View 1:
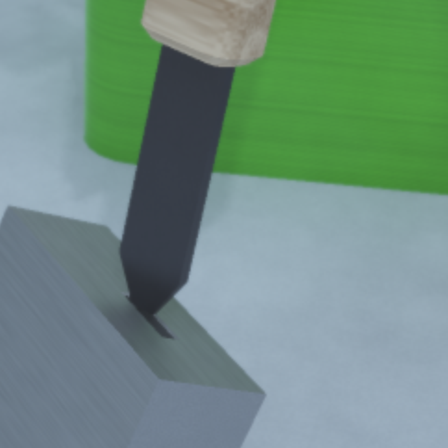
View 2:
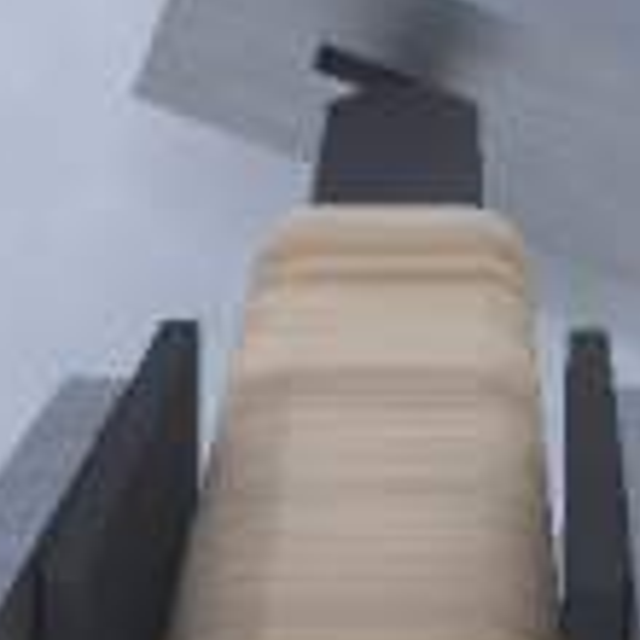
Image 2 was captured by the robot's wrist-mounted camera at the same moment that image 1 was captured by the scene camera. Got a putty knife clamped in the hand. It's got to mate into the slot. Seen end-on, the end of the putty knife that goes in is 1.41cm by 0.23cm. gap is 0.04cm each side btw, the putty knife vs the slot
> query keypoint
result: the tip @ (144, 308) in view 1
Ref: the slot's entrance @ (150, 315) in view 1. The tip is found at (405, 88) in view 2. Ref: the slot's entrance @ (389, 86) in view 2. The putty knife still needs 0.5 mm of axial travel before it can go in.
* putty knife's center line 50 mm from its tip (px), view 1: (202, 36)
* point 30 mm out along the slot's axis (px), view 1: (220, 163)
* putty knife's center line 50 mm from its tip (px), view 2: (391, 296)
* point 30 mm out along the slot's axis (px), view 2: (337, 261)
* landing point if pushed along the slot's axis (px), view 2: (405, 85)
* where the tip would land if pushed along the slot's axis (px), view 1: (142, 310)

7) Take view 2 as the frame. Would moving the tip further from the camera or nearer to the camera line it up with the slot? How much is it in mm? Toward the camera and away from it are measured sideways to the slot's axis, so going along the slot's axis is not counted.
further, 1 mm

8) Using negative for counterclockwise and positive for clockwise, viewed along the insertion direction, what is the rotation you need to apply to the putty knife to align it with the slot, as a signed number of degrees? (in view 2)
+20°

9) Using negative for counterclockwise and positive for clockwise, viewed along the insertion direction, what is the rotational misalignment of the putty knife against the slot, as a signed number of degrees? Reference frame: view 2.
-20°

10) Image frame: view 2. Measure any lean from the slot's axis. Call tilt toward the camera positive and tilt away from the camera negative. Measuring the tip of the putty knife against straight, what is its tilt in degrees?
-13°

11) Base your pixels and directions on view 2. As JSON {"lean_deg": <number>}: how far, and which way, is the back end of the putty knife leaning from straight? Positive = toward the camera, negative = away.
{"lean_deg": 13}

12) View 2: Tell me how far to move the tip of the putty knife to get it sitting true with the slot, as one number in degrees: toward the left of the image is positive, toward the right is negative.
-4°
